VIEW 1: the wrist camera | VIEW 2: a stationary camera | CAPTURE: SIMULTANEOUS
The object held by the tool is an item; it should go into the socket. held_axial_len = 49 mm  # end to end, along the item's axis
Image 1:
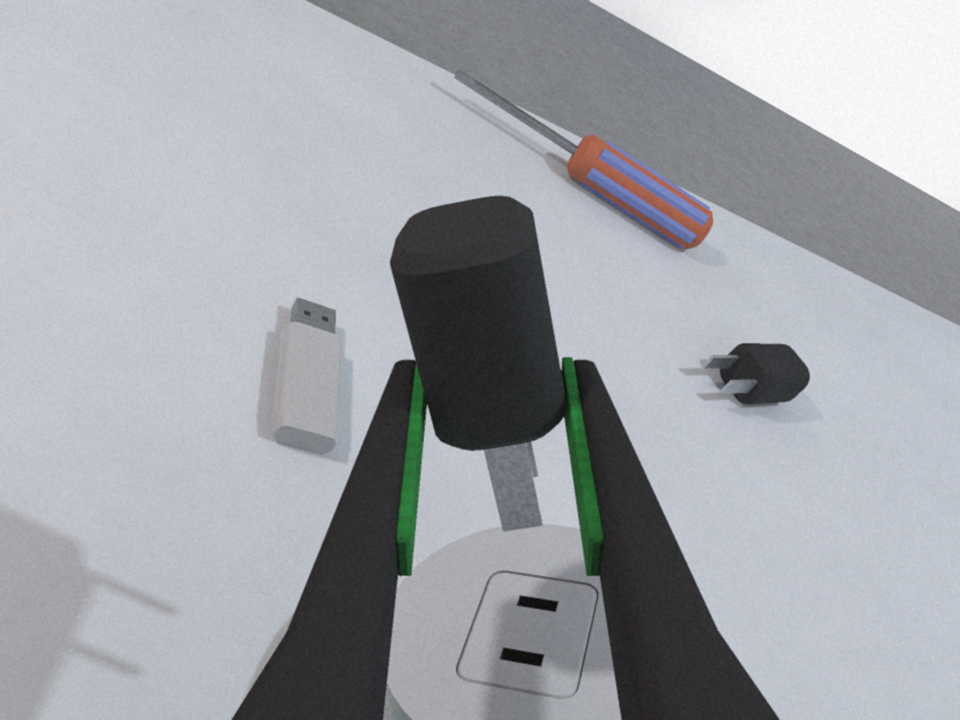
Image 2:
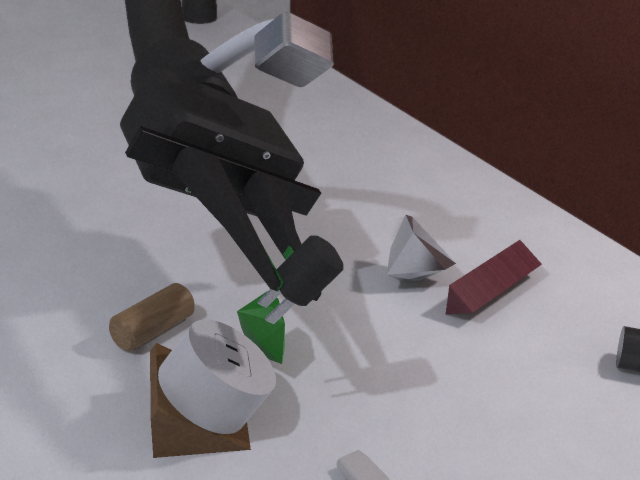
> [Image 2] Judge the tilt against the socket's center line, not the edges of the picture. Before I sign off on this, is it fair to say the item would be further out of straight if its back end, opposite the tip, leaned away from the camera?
Yes
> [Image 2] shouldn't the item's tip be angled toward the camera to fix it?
no
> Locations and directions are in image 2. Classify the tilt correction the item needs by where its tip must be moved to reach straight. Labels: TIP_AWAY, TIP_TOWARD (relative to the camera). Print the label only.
TIP_AWAY
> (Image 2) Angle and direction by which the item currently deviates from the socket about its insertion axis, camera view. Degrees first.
16° counterclockwise
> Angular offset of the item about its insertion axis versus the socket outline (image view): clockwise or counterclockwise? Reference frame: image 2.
counterclockwise
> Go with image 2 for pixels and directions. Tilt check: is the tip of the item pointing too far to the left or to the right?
left
